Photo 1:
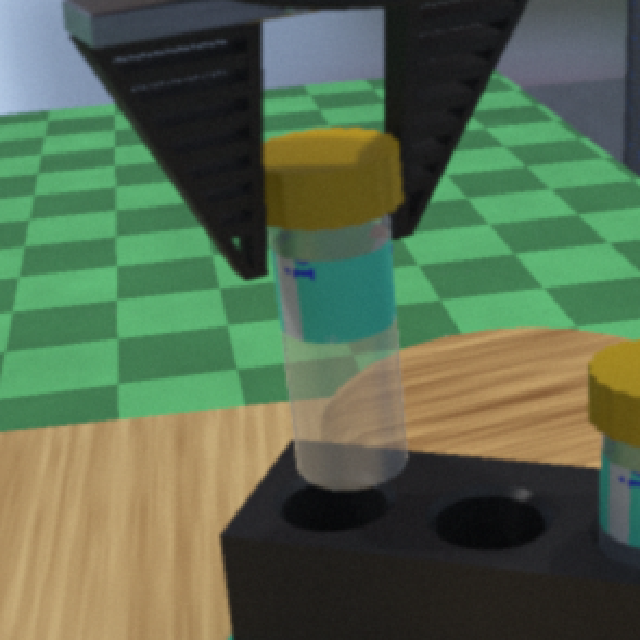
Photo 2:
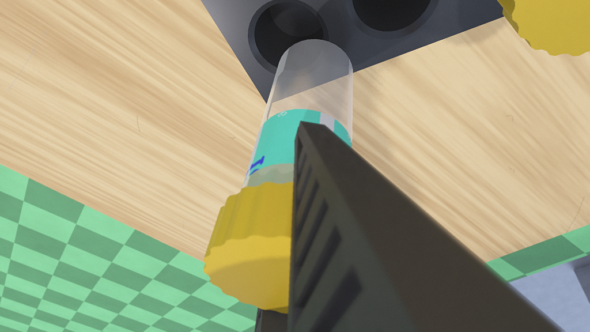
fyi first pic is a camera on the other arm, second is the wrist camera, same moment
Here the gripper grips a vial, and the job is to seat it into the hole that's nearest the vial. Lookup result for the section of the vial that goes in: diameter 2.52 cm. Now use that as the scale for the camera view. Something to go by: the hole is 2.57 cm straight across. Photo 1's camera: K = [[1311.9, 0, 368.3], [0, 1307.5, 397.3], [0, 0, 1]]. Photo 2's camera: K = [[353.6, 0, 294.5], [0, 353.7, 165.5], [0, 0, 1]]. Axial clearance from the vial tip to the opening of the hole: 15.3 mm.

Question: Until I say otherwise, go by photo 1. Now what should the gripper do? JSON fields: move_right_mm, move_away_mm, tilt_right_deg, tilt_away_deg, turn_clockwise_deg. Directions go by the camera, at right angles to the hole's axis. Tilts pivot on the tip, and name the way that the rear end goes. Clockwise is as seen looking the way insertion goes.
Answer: {"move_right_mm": -5.0, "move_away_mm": 10.9, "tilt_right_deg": 1, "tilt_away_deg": 2, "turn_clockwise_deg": 0}
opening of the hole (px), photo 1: (334, 499)
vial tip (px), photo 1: (352, 464)
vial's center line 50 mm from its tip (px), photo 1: (332, 261)
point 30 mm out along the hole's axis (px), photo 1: (325, 387)
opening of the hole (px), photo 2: (288, 41)
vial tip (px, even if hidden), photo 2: (315, 73)
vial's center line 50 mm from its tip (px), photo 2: (298, 185)
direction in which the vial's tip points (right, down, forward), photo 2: [0.12, -0.72, 0.69]
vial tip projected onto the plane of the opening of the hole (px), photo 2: (318, 52)
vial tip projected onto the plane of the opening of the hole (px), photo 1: (356, 521)
